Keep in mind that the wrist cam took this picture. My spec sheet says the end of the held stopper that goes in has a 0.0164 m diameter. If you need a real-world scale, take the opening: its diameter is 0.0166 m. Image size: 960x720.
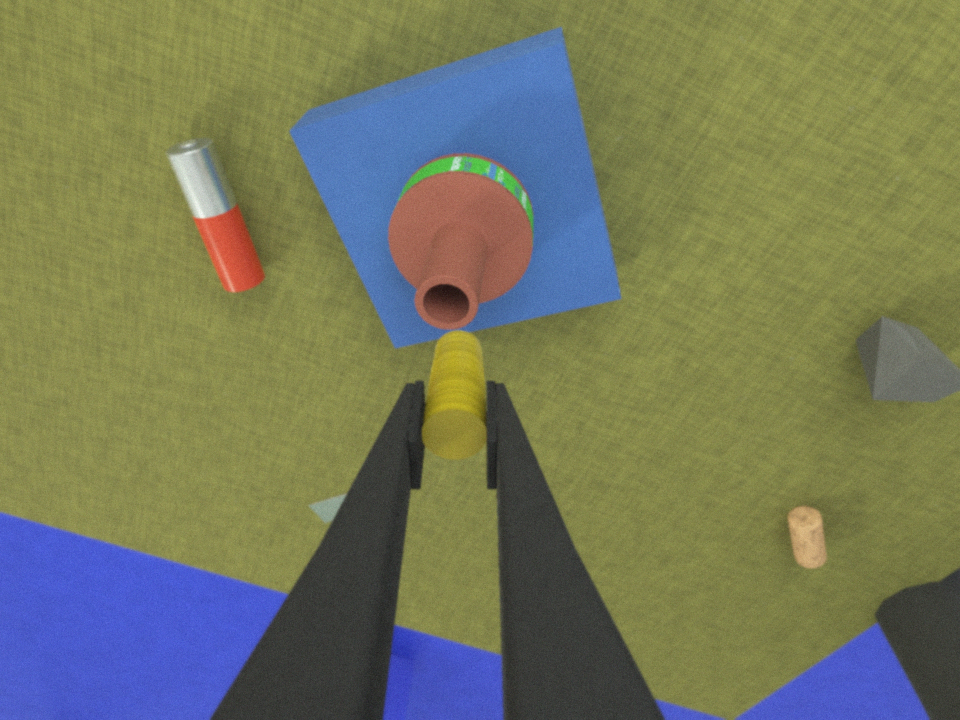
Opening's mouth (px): (446, 304)
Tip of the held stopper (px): (458, 349)
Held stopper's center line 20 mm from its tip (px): (456, 388)
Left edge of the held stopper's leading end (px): (436, 346)
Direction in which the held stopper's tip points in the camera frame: [0.00, -0.57, 0.83]
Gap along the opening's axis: 0.030 m
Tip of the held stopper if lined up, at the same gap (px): (434, 356)
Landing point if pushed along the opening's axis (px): (468, 297)
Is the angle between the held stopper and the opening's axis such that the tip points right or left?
Left
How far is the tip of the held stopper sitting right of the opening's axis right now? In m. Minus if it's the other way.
+0.007
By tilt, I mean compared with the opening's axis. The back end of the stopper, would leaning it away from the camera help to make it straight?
Yes
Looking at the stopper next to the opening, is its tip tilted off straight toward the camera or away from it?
Its tip is tilted off away from the camera.
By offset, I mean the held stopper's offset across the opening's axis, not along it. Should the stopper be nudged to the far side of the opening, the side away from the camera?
Yes
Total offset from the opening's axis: 0.008 m
